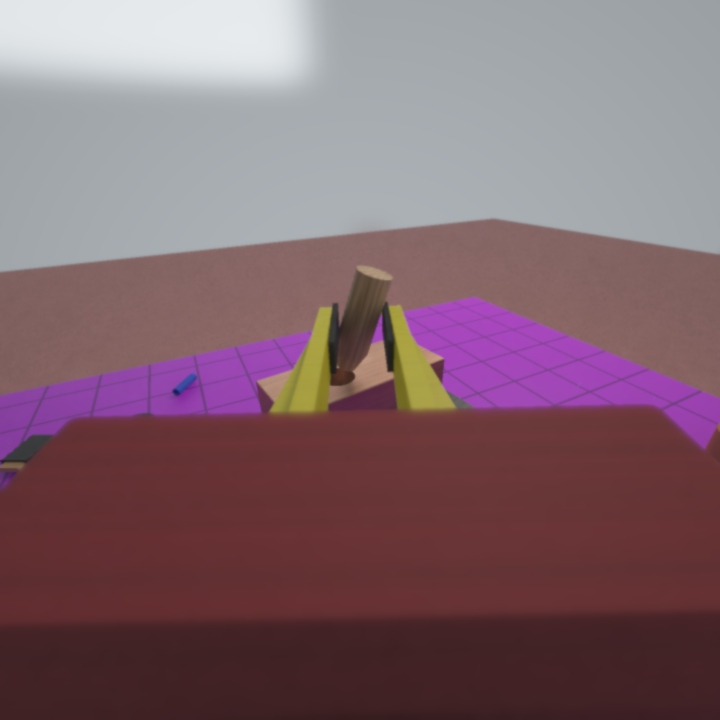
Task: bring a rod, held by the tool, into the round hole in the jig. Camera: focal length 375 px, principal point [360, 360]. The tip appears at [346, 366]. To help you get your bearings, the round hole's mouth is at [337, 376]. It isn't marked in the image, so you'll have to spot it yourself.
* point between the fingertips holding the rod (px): [360, 316]
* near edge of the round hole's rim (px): [337, 386]
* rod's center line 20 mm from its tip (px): [360, 320]
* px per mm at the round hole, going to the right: 2.5
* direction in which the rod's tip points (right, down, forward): [-0.27, 0.85, 0.46]
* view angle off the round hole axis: 59°
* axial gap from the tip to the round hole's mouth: 5 mm
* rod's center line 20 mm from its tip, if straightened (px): [343, 318]
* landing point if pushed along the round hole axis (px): [346, 376]
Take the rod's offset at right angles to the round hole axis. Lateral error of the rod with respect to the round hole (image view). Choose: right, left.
Right
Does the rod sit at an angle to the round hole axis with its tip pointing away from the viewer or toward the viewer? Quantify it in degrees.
1° away
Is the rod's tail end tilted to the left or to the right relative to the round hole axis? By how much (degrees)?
17° right
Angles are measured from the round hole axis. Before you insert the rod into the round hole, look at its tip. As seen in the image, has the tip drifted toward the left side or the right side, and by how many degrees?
The left side, 17 degrees
